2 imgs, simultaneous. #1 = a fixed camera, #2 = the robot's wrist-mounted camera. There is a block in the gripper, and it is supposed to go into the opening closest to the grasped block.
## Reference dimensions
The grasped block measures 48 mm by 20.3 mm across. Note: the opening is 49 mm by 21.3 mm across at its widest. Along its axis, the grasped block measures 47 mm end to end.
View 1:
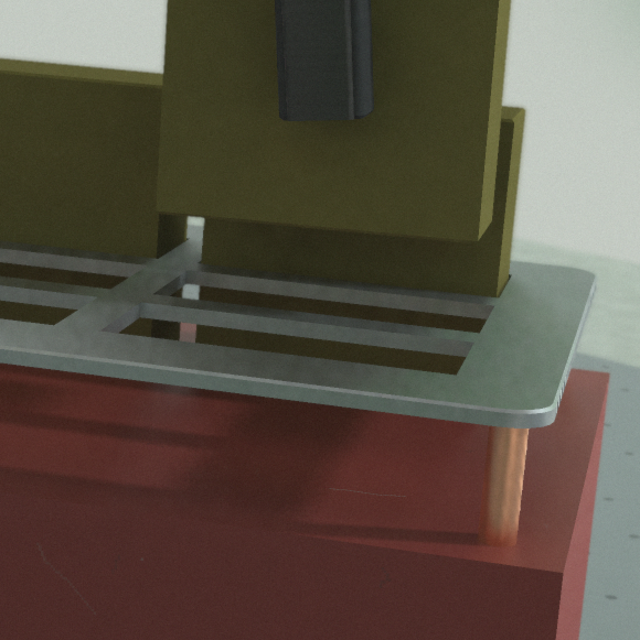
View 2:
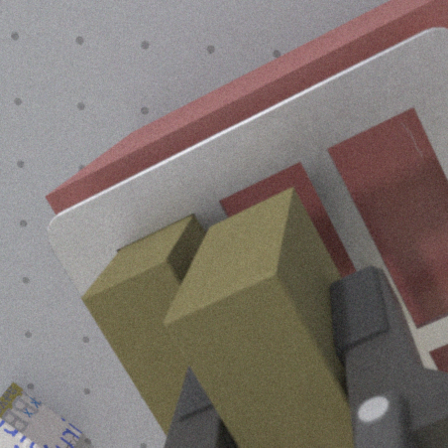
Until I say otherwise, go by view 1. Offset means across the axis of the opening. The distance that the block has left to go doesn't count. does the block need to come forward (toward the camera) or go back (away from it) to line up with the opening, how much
forward, 1.3 mm
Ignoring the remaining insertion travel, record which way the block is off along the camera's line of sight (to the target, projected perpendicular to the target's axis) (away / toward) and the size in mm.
Away, 1.3 mm
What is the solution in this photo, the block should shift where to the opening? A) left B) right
B
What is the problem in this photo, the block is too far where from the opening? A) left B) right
A
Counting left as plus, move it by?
-1.1 mm
